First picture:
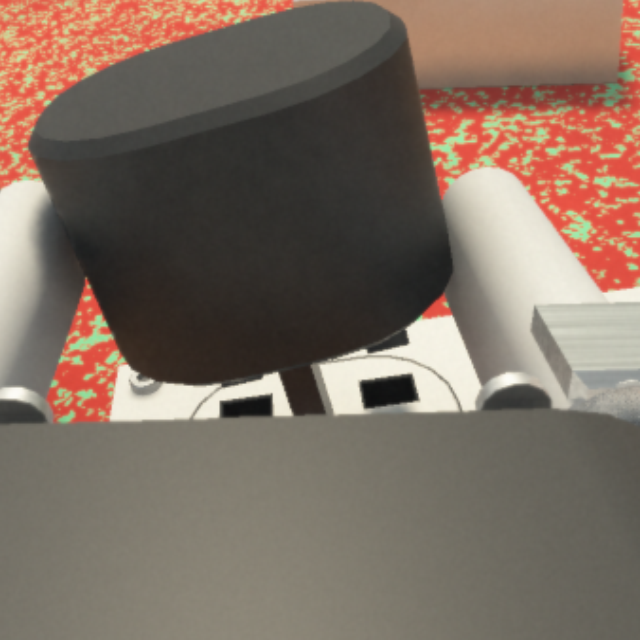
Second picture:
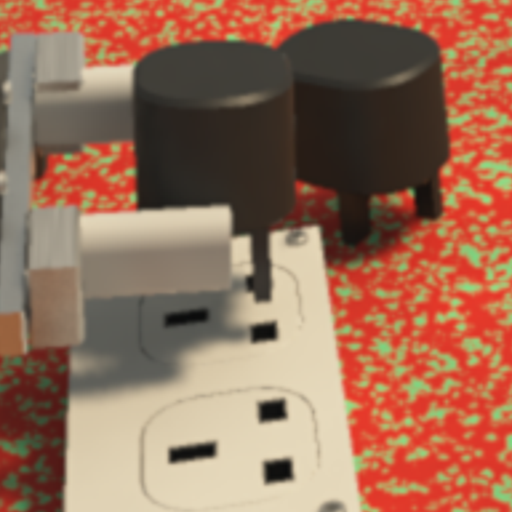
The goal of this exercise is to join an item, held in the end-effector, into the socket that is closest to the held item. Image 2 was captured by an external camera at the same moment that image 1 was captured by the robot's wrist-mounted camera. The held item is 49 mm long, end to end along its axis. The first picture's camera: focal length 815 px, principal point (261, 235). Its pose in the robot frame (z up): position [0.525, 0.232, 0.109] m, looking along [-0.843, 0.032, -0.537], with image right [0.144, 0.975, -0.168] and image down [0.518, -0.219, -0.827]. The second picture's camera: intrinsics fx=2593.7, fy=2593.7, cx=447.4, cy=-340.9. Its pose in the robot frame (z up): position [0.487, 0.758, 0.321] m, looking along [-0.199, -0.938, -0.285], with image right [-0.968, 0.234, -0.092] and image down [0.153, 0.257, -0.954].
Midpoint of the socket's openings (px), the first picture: (322, 448)
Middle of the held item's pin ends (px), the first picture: (319, 402)
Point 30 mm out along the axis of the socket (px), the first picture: (291, 281)
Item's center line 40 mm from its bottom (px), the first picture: (234, 140)
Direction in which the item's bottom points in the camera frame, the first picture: [0.28, 0.85, 0.45]
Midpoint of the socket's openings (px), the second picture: (219, 312)
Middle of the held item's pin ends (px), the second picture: (218, 280)
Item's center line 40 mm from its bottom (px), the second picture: (213, 109)
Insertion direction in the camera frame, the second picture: [0.09, 0.95, 0.28]
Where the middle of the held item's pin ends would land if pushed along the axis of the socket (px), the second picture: (222, 313)
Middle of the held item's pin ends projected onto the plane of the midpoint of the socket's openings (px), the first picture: (326, 444)
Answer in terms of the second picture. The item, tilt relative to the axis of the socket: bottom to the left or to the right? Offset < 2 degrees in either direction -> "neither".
Left
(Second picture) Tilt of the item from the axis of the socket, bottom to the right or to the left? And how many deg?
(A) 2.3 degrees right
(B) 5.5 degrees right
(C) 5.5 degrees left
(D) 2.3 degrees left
C
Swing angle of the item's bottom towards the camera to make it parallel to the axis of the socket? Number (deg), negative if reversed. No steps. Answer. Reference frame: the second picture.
-6.2
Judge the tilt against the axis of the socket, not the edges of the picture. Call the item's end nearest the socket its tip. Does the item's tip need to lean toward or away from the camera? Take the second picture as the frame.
It needs to lean away from the camera.
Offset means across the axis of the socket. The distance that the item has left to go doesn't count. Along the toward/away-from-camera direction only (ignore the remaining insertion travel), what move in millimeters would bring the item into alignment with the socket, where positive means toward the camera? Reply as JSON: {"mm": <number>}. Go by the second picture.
{"mm": -0.7}
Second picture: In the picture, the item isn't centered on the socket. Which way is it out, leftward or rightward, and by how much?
Rightward, 0.6 mm
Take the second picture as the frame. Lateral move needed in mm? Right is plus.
-0.6 mm
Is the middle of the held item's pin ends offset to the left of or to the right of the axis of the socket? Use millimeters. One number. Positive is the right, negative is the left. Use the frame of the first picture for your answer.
0.7
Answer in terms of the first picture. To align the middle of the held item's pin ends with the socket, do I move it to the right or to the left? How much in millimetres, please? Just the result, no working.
Left, 0.7 mm
